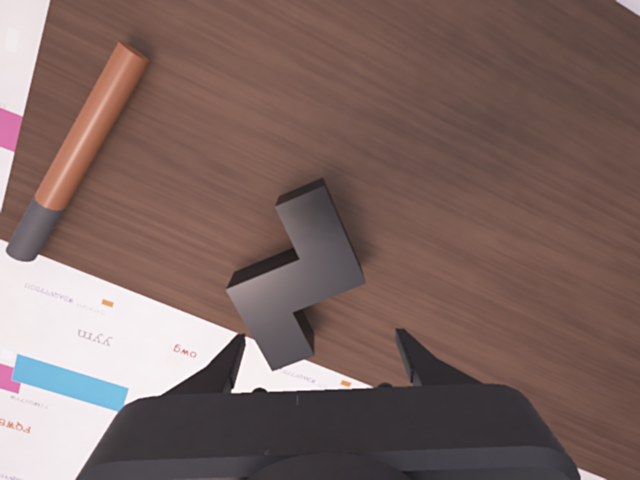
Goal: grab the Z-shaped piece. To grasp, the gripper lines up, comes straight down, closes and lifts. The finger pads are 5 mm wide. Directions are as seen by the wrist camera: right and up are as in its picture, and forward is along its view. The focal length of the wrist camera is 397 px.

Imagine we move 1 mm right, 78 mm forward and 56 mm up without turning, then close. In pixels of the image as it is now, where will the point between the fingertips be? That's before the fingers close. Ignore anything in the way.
(322, 210)

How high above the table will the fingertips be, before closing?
9 mm

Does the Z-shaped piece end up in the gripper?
Yes

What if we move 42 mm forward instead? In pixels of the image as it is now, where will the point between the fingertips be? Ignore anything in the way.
(320, 316)

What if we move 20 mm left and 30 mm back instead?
(257, 359)
